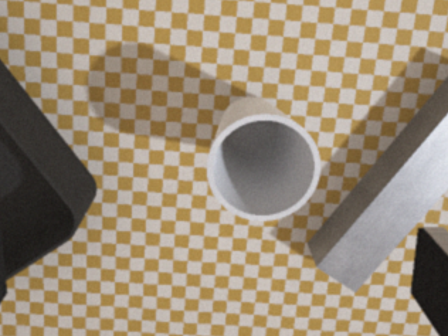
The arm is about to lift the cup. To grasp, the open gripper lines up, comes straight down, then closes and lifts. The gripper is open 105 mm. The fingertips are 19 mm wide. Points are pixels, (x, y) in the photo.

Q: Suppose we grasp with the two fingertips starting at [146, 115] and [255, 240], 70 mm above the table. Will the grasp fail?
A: Yes.
